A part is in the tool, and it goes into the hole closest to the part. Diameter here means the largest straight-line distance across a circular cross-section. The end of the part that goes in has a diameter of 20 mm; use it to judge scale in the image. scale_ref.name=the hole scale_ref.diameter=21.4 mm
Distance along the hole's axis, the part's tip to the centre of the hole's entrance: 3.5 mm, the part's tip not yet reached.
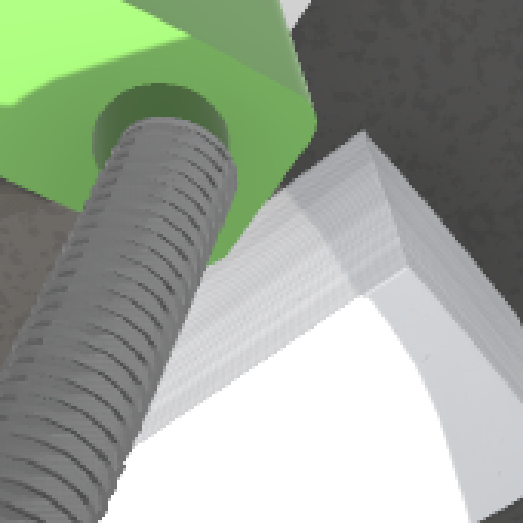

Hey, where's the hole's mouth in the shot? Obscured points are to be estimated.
[160, 145]
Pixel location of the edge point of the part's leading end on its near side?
[170, 117]
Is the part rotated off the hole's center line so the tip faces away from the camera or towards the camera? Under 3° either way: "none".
Towards
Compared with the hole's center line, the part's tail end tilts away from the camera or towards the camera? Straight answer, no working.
Away
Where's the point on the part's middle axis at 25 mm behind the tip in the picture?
[128, 273]
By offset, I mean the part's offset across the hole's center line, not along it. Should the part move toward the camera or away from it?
toward
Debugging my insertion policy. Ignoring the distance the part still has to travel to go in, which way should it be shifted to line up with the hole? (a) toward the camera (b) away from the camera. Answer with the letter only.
a
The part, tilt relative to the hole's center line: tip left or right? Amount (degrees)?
18° right
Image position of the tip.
[177, 164]
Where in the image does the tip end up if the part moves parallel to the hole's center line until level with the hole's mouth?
[176, 153]
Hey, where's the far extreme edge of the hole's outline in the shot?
[164, 203]
